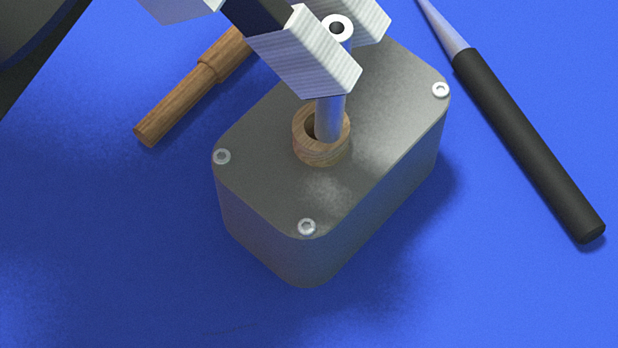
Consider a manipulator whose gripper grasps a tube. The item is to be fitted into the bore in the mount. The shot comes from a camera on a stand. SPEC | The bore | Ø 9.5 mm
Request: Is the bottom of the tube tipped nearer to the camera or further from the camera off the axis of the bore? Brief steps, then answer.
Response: If it were straight, the tube would be seen about 29° from end-on
It's seen about 27° from end-on
Its top leans 29 - 27 = 2° nearer to the camera, so its bottom points further from the camera
Answer: Further

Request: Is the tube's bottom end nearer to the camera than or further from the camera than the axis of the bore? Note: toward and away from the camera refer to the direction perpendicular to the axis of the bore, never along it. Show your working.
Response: Bottom at (328, 131), bore at (320, 125)
Gap along the axis ≈ 3.5 mm
Pushed straight in, it lands at (327, 137)
Its miss has a component of 11.5 px nearer to the camera
Scale that way ≈ 3.17 px/mm
Offset = 11.5 / 3.17 = 3.6 mm
Answer: Nearer

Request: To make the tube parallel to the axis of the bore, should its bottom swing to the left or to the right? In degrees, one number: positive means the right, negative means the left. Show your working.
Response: Bottom at (328, 131)
50 mm back along its center line: (336, 28)
If it were straight, that would be at (330, 21)
The difference has a component of 6.1 px to the right
At about 4.47 px/mm, that's 6.1 / 4.47 = 1.4 mm
Its top leans asin(1.4 / 50) = 2° that way, so its bottom points to the left
Answer: +2
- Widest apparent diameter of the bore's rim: 34 px
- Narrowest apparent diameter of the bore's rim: 30 px
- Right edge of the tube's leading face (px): (342, 131)
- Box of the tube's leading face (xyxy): [314, 118, 341, 143]
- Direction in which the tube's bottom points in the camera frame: [-0.02, 0.42, 0.91]
